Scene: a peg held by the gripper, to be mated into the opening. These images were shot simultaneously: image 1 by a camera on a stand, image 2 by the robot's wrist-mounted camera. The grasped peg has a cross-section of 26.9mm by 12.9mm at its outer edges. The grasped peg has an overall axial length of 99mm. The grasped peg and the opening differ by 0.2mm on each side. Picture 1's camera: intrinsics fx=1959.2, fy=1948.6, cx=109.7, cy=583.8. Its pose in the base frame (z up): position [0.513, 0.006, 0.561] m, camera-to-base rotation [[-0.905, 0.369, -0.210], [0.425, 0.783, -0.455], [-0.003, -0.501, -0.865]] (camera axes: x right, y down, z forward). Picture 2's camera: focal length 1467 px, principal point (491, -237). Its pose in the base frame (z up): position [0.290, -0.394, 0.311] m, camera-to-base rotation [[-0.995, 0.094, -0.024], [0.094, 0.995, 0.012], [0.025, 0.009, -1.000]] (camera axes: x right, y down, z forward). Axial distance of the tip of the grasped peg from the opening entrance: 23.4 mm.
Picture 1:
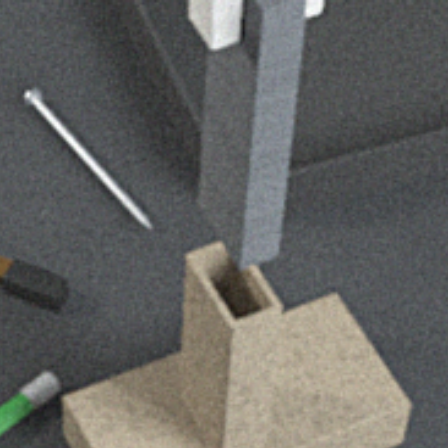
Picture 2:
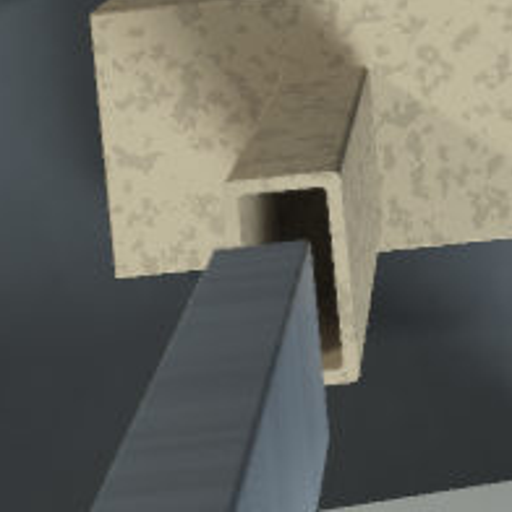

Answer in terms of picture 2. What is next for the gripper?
It's lined up and straight, so slide it straight in.
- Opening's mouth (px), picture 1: (233, 281)
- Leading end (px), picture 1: (238, 230)
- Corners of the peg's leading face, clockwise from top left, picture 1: (197, 205), (236, 191), (279, 255), (239, 270)
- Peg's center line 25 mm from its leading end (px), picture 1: (243, 171)
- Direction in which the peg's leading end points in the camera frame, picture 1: [0.00, 0.51, 0.86]
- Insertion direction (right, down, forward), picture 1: [0.00, 0.50, 0.87]
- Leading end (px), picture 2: (270, 346)
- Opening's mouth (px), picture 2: (290, 282)
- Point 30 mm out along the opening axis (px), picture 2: (263, 368)
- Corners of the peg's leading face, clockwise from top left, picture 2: (211, 249), (310, 239), (329, 442), (231, 453)
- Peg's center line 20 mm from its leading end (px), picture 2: (250, 414)
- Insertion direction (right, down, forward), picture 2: [-0.03, -0.01, 1.00]
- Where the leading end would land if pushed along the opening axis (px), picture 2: (290, 281)
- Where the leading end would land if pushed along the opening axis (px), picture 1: (233, 281)
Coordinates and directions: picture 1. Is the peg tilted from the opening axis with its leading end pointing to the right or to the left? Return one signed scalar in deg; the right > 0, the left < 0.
0
